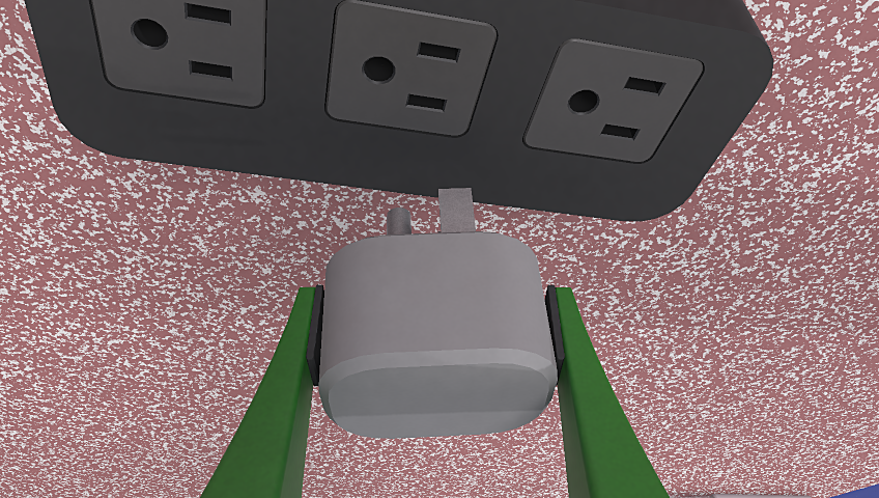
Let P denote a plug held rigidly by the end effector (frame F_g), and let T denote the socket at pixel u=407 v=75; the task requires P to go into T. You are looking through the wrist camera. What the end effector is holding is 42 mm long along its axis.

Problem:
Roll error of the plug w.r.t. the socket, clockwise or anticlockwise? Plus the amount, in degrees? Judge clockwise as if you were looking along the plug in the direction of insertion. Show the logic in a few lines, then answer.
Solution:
Across its tip, its midline runs from [387, 214] to [468, 211]
Matched to the socket, that would run from [387, 208] to [467, 216]
So it's rolled about 12° anticlockwise
Answer: Anticlockwise, 12°
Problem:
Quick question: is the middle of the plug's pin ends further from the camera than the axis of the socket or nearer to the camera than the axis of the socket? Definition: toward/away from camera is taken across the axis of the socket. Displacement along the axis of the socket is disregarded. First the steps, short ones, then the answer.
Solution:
Tip at [428, 212], socket at [407, 75]
Gap along the axis ≈ 22.9 mm
Pushed straight in, it lands at [426, 136]
Its miss has a component of 60.9 px further from the camera
Scale that way ≈ 3.76 px/mm
Offset = 60.9 / 3.76 = 16.2 mm
Answer: Further
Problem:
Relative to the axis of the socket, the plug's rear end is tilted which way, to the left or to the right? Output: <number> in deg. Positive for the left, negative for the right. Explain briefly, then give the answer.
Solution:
Tip at [428, 212]
30 mm back along its center line: [435, 342]
If it were straight, that would be at [431, 341]
The difference has a component of 4.5 px to the right
At about 5.79 px/mm, that's 4.5 / 5.79 = 0.8 mm
Its rear end leans asin(0.8 / 30) = 2° that way, so its tip points to the left
Answer: -2
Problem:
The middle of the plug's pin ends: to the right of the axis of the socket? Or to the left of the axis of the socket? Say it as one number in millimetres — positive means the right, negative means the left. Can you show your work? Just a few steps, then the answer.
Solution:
Tip at [428, 212], socket at [407, 75]
Gap along the axis ≈ 22.9 mm
Pushed straight in, it lands at [426, 136]
Its miss has a component of 18.2 px to the right
Scale that way ≈ 4.72 px/mm
Offset = 18.2 / 4.72 = 3.9 mm
Answer: 3.9
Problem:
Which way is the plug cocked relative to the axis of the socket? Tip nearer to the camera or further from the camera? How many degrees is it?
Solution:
Nearer, 1°
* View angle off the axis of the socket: 36°
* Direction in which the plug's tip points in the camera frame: [-0.05, -0.78, 0.62]
